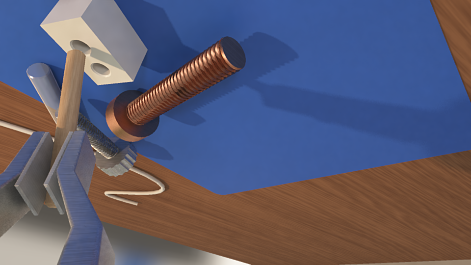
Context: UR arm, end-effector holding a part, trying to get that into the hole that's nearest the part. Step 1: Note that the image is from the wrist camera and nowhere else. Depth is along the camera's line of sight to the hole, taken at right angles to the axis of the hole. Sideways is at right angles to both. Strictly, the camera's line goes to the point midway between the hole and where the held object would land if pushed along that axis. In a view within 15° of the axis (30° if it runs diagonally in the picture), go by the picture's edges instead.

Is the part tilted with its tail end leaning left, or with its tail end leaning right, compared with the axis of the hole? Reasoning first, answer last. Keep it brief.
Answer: Tip at (76, 52)
50 mm back along its center line: (64, 140)
If it were straight, that would be at (28, 129)
The difference has a component of 37.6 px right
At about 2.44 px/mm, that's 37.6 / 2.44 = 15.4 mm
Its tail end leans asin(15.4 / 50) = 18° that way, so its tip points left
=> right
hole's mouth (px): (81, 48)
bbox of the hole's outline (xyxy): [71, 40, 90, 55]
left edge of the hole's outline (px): (71, 42)
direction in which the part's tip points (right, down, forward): [-0.06, -0.94, 0.33]
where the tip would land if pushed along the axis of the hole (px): (80, 47)
